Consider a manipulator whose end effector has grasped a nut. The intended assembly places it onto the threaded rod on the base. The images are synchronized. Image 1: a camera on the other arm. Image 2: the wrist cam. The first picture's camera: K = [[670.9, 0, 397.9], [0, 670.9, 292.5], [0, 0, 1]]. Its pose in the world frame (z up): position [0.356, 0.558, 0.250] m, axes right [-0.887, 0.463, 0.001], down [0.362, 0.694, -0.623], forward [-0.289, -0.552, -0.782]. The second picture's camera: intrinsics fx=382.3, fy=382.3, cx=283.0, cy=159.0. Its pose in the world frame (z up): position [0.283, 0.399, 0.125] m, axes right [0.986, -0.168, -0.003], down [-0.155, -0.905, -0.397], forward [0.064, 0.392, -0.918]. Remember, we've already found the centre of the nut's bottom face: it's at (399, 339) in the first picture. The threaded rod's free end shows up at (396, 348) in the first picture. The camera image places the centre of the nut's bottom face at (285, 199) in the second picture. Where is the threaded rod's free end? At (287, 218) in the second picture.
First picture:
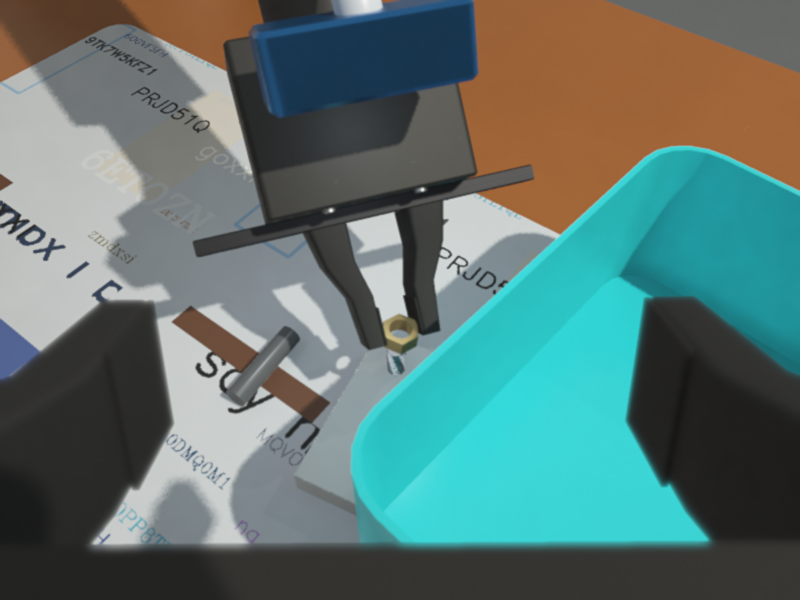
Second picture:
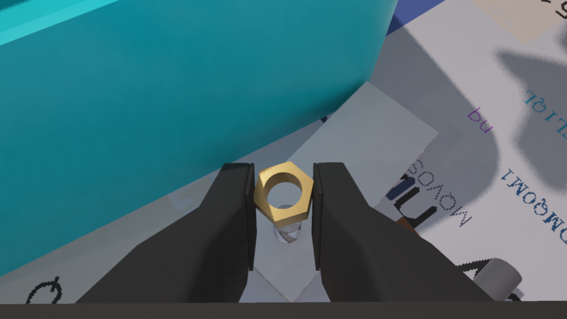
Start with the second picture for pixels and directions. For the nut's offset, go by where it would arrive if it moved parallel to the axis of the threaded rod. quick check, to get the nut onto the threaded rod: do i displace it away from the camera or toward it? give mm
toward the camera, 2 mm

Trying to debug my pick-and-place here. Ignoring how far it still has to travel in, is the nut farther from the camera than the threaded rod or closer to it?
Farther

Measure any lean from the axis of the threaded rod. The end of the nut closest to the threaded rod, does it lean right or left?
It leans right.

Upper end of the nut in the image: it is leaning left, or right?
left
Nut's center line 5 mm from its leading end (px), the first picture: (400, 331)
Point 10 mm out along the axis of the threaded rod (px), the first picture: (396, 334)
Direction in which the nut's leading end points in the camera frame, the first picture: [-0.08, 0.64, 0.77]
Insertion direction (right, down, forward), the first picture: [0.00, 0.62, 0.78]
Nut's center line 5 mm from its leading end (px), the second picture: (283, 192)
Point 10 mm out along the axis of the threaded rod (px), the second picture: (287, 207)
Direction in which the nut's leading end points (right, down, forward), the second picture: [0.09, 0.40, 0.91]
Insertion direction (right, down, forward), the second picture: [0.00, 0.40, 0.92]
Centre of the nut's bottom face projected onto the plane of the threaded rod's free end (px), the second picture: (285, 209)
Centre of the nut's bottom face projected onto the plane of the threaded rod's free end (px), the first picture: (399, 352)
